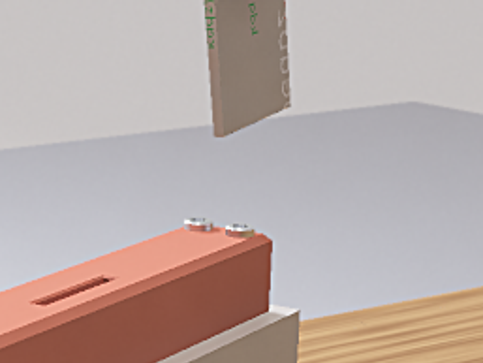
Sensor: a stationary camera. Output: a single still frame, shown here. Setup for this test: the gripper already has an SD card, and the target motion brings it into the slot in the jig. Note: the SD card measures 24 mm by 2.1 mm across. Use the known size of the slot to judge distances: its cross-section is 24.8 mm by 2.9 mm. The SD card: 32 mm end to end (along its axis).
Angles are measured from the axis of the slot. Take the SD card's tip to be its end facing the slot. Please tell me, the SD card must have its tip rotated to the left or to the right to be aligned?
To the left.
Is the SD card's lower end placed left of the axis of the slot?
No
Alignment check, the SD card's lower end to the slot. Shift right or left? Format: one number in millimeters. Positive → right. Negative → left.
-32.6
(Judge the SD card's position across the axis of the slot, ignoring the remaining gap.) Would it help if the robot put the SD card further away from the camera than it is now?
Yes
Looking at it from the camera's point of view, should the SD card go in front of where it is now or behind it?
behind
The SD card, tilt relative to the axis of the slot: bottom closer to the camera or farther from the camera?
Farther
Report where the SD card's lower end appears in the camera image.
(253, 121)
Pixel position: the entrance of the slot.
(74, 289)
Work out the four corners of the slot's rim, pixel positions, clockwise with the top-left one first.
(31, 302), (103, 275), (116, 277), (44, 305)
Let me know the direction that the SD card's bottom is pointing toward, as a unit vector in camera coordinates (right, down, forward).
[0.12, 0.92, 0.38]
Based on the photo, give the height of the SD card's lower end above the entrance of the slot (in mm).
33.2 mm
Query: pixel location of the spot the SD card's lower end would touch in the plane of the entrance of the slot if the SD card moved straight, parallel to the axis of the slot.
(245, 297)
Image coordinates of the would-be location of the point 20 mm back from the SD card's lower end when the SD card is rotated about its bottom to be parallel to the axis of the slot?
(258, 9)
